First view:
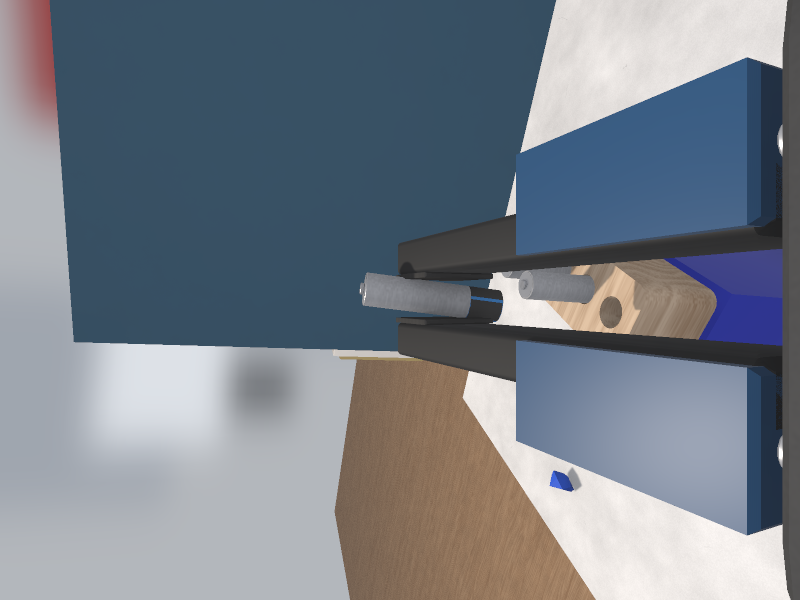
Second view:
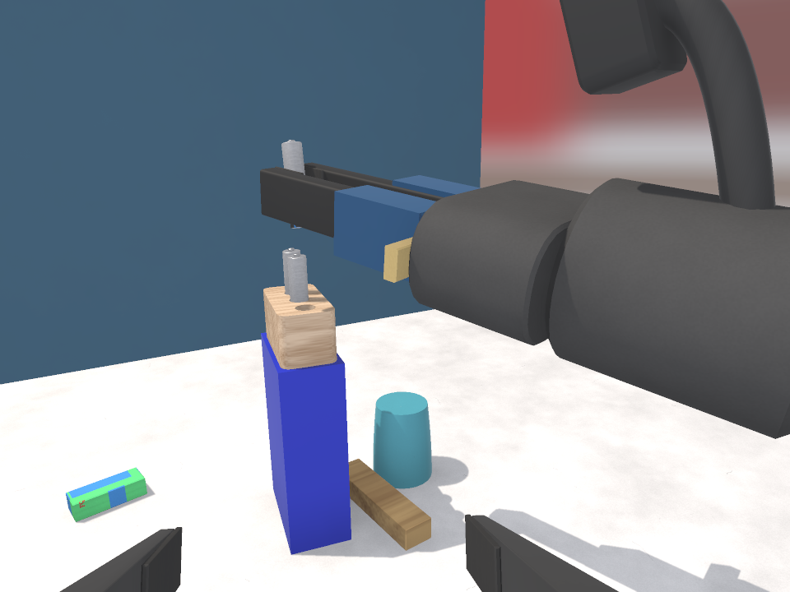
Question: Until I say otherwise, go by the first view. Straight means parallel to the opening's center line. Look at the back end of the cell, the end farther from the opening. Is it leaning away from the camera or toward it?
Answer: Away
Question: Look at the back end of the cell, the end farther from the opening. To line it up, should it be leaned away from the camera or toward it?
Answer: Toward it
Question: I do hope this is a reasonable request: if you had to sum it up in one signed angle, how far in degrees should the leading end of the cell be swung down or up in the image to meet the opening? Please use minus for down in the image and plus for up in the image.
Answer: +4°
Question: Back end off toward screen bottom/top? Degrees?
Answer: Toward screen top, 4°
